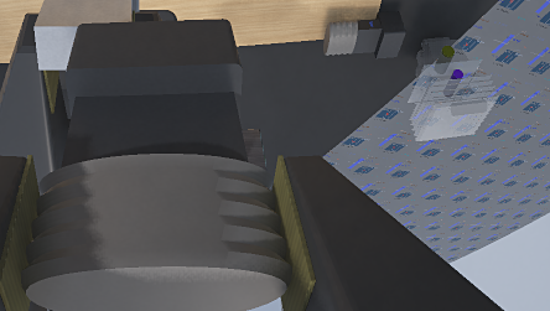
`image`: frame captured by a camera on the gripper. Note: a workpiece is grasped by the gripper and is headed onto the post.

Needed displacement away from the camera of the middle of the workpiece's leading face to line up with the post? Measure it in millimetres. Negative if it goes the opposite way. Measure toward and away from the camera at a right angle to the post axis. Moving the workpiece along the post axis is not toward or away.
+1.7

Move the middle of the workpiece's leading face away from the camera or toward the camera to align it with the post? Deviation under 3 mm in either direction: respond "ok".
ok

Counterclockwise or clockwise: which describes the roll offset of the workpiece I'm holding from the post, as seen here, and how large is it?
Counterclockwise, 2.3°.

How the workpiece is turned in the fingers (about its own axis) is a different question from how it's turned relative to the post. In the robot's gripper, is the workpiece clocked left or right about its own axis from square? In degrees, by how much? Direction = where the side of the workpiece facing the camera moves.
left, 2.3 degrees

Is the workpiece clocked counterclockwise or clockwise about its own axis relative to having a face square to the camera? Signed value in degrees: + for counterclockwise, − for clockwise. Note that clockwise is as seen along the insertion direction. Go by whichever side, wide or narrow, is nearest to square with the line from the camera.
+2.3

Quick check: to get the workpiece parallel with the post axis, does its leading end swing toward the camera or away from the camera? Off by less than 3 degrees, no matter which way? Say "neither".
neither

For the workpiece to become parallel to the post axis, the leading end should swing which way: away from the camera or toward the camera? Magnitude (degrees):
away, 1.0 degrees

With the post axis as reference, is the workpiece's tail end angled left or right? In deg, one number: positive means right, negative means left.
-1.4

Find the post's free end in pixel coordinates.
[83, 48]

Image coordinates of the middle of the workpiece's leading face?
[155, 65]

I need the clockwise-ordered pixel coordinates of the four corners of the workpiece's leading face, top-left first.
[76, 23], [231, 17], [228, 103], [86, 107]

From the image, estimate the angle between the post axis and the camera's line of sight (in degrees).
29.8 degrees

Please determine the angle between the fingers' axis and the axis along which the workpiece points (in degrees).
0.0 degrees

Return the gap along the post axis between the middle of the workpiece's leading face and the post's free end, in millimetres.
8.0 mm

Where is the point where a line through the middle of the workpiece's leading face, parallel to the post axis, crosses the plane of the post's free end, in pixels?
[154, 47]

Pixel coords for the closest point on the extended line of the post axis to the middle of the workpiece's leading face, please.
[80, 66]

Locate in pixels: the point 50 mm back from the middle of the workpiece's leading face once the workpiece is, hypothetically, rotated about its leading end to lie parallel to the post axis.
[164, 241]

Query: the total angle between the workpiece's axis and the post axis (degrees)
1.7 degrees
